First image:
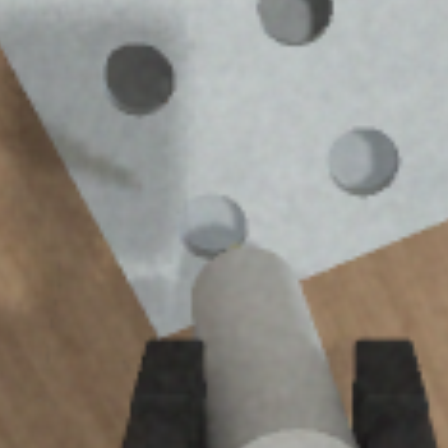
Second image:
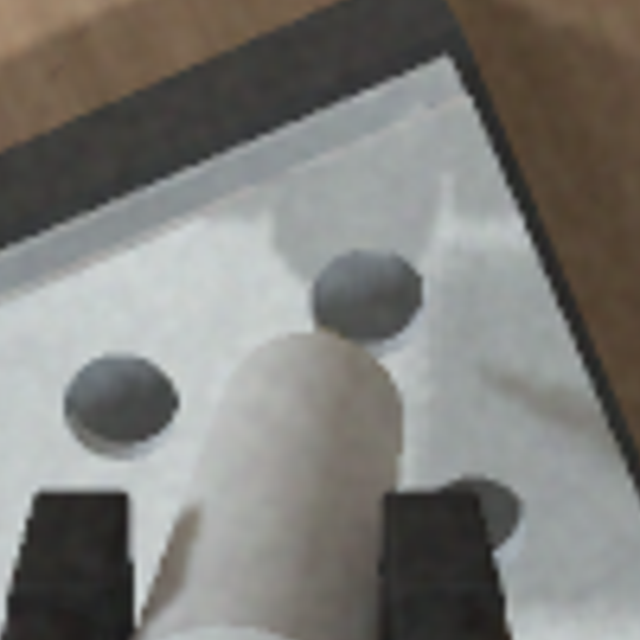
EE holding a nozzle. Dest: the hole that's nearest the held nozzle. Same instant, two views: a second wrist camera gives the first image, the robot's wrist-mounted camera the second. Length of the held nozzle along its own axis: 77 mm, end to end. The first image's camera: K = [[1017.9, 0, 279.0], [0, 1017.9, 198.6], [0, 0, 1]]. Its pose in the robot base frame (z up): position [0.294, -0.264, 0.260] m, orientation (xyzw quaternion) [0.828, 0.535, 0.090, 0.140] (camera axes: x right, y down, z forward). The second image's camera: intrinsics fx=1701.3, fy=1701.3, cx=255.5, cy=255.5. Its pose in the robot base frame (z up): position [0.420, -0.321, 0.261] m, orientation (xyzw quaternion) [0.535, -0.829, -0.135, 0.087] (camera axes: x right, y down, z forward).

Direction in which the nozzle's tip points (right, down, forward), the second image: [0.13, -0.31, 0.94]
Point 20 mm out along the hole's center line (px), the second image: [380, 369]
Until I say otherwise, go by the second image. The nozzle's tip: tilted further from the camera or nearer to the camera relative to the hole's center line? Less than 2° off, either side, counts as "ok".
ok
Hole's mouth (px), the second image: [368, 304]
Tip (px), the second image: [330, 339]
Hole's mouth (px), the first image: [212, 226]
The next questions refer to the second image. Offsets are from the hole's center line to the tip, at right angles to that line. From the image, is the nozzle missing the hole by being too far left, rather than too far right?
Yes
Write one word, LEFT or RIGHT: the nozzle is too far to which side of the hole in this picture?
LEFT
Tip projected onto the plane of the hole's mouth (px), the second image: [326, 303]
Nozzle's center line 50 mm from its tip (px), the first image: [265, 385]
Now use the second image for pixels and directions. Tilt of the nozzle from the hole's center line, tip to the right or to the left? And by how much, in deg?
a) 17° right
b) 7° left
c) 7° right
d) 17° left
c
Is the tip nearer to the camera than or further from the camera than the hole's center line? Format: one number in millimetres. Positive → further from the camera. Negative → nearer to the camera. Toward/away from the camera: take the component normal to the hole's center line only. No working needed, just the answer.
-0.8
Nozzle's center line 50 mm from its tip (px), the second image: [278, 559]
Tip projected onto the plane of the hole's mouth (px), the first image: [237, 227]
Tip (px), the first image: [234, 249]
